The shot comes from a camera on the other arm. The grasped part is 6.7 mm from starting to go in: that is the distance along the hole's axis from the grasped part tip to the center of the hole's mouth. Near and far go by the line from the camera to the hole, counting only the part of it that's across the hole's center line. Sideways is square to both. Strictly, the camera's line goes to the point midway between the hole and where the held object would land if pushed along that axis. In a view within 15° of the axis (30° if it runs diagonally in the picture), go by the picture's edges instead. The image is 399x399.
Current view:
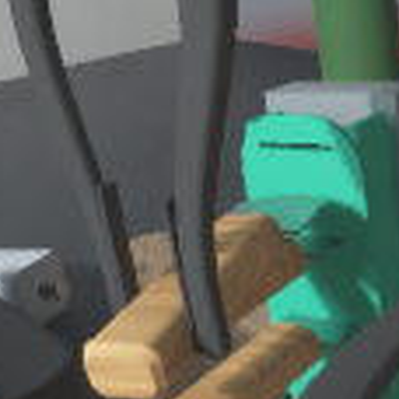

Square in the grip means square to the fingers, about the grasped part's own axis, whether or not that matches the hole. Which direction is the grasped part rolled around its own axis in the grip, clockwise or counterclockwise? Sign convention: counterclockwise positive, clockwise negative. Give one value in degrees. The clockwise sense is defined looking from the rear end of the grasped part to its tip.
0.1
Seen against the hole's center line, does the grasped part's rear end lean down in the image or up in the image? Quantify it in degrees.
down, 6.8°
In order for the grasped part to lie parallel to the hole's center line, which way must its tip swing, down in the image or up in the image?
down
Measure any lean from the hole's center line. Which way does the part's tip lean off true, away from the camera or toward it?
Away
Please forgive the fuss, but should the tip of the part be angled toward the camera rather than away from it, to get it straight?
Yes
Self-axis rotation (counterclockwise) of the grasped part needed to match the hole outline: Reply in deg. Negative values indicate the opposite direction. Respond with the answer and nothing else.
0.0
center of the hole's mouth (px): [294, 147]
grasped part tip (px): [290, 194]
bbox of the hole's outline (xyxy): [258, 141, 332, 152]
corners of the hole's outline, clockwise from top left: [258, 141], [331, 144], [332, 152], [259, 149]
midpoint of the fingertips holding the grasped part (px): [170, 337]
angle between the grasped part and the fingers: 89.4°
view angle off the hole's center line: 40.5°
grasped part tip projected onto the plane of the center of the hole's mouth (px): [302, 188]
